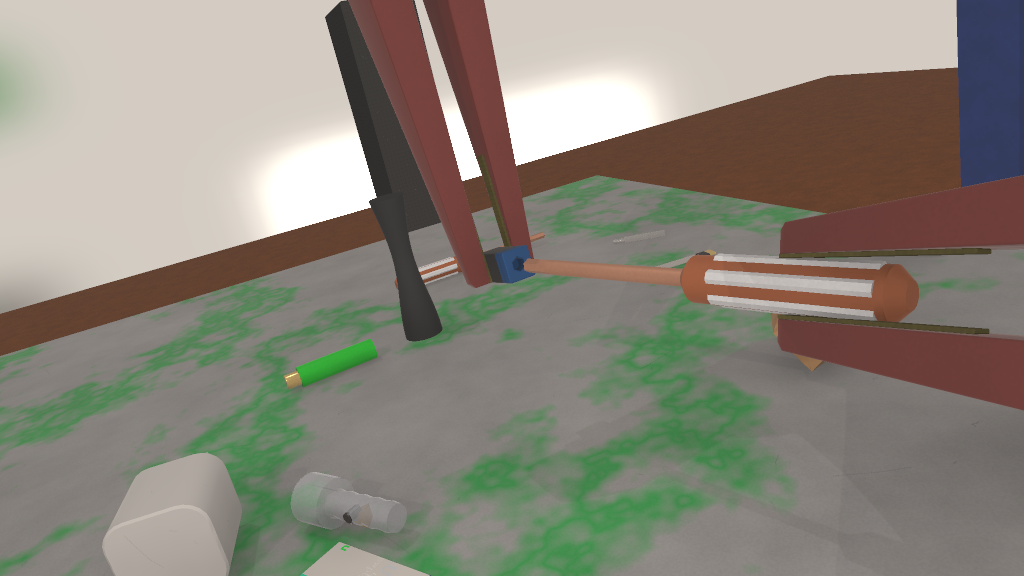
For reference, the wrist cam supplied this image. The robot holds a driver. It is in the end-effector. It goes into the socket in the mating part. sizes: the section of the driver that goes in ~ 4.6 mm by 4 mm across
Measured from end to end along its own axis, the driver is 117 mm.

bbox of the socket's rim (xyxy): [513, 257, 525, 270]
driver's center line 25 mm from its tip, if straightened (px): (564, 265)
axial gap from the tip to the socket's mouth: 9.3 mm
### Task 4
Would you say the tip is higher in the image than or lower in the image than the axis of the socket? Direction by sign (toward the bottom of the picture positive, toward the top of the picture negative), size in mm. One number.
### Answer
0.5
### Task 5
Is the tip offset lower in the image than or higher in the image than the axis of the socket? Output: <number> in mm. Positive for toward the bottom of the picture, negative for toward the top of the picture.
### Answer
0.5
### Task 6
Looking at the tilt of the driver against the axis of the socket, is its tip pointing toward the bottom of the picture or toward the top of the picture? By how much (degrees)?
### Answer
3.4 deg up
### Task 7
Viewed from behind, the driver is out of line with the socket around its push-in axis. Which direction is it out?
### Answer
Clockwise
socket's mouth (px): (519, 264)
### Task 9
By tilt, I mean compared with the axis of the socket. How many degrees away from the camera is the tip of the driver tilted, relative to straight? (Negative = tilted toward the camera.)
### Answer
-14.7°
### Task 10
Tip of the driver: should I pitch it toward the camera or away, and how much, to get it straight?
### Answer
Away, 14.7°
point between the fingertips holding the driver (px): (784, 286)
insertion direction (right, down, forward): [-0.41, -0.02, 0.91]
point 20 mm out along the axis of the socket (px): (546, 263)
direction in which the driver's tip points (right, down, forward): [-0.63, -0.07, 0.78]
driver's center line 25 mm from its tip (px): (582, 269)
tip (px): (528, 265)
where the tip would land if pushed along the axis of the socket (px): (516, 265)
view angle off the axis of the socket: 24.6 deg
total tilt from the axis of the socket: 15.1 deg
